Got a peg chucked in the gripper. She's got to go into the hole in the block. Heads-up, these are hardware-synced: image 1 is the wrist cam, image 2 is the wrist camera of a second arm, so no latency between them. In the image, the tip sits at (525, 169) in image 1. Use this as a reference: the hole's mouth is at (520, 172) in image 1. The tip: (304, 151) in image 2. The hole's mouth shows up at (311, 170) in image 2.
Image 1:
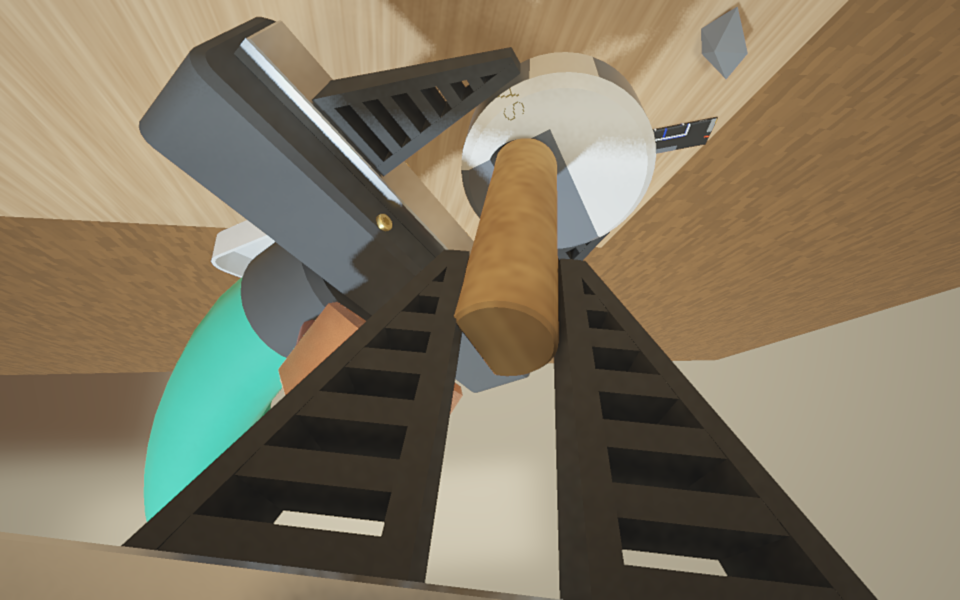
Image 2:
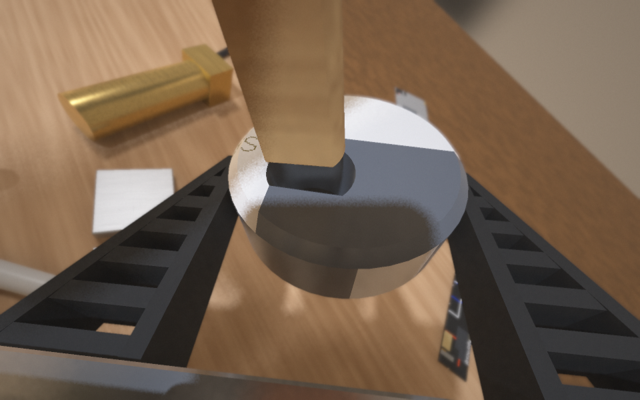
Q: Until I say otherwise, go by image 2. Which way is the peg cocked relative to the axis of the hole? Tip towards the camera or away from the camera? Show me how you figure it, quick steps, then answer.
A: Tip at (304, 151)
20 mm back along its center line: (284, 36)
If it were straight, that would be at (299, 36)
The difference has a component of 1.5 px away from the camera
At about 2.79 px/mm, that's 1.5 / 2.79 = 0.5 mm
Its back end leans asin(0.5 / 20) = 1° that way, so its tip points towards the camera
=> Towards
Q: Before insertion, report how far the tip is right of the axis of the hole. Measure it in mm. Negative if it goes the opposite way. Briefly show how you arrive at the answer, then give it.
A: Tip at (304, 151), hole at (311, 170)
Gap along the axis ≈ 2.8 mm
Pushed straight in, it lands at (305, 161)
Its miss has a component of 5.4 px left
Scale that way ≈ 4.96 px/mm
Offset = 5.4 / 4.96 = 1.1 mm
=> -1.1
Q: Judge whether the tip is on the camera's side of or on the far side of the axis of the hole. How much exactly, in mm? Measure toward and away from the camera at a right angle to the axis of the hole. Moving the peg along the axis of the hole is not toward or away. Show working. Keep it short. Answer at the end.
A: Image 2: tip at (304, 151), hole at (311, 170)
Image 1: tip at (525, 169), hole at (520, 172)
Let g be the gap along the axis, d the offset away from image 2's camera, and s the offset to the right in image 2
s ≈ -1.1 mm
In image 2 it looks 3.7 mm out along the axis: 0.71 g + 0.7 d + 0.01 s = 3.7
In image 1 it looks -0.7 mm out along the axis: 0.49 g - 0.58 d + 0.65 s = -0.7
Solving: g = 2.9 mm, d = 2.4 mm
=> Far side, 2.4 mm
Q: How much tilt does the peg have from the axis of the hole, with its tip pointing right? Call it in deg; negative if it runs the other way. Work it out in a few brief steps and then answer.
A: Tip at (304, 151)
20 mm back along its center line: (284, 36)
If it were straight, that would be at (299, 36)
The difference has a component of 14.3 px left
At about 7.37 px/mm, that's 14.3 / 7.37 = 1.9 mm
Its back end leans asin(1.9 / 20) = 5° that way, so its tip points right
=> 5
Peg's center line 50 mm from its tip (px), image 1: (507, 303)
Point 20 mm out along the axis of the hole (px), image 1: (518, 217)
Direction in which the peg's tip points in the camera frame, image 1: [0.14, -0.67, 0.73]
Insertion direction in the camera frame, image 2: [-0.01, 0.63, 0.78]
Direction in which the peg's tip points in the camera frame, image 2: [0.09, 0.64, 0.76]
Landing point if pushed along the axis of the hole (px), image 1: (525, 163)
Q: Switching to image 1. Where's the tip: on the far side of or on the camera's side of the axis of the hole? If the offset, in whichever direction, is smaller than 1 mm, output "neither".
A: Camera's side
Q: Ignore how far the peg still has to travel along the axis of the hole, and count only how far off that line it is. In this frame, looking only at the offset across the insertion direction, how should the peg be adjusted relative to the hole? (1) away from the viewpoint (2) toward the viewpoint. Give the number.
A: 1
